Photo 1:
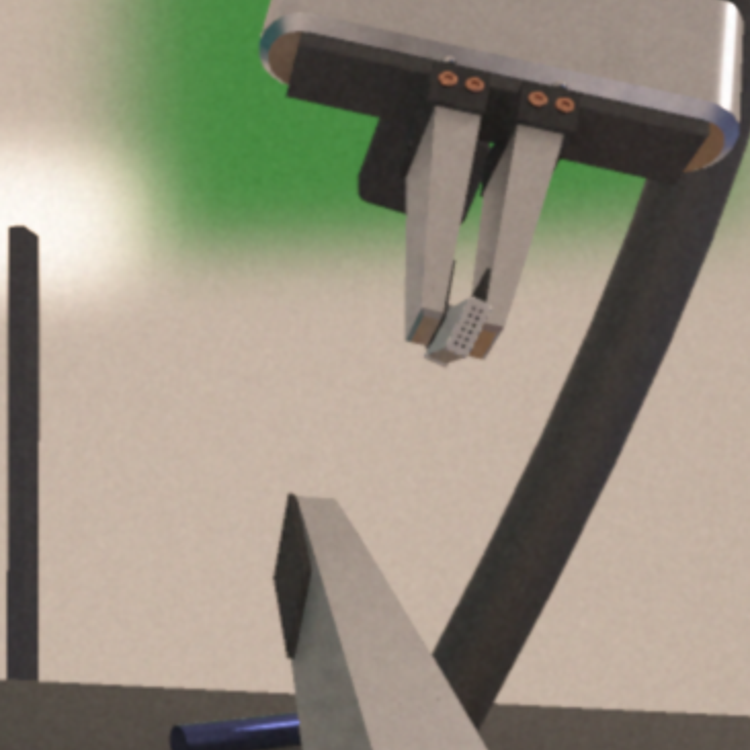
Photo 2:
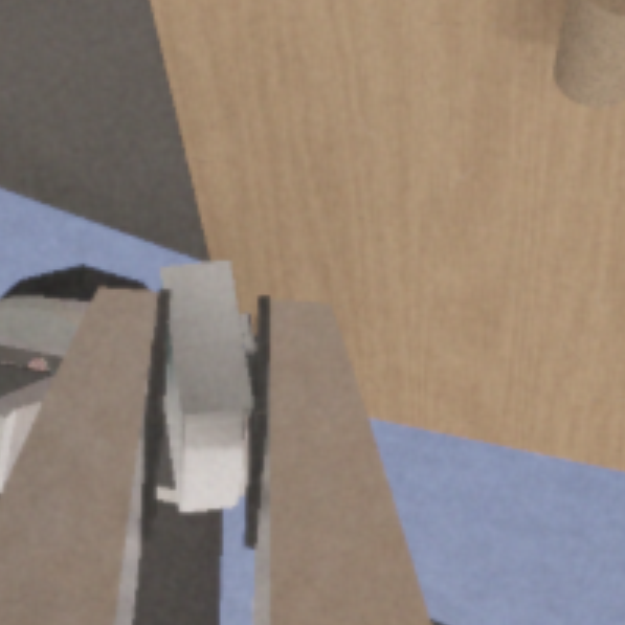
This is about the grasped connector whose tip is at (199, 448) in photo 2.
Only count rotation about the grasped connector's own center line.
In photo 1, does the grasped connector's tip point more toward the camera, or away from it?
toward
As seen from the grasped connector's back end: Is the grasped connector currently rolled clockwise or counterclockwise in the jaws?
counterclockwise
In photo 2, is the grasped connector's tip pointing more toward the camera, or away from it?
away
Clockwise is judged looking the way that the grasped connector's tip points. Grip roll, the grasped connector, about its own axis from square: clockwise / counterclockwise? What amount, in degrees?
counterclockwise, 11°
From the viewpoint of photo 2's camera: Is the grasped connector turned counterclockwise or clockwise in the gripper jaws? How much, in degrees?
counterclockwise, 11°
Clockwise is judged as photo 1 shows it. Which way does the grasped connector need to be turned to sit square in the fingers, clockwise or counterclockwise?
counterclockwise
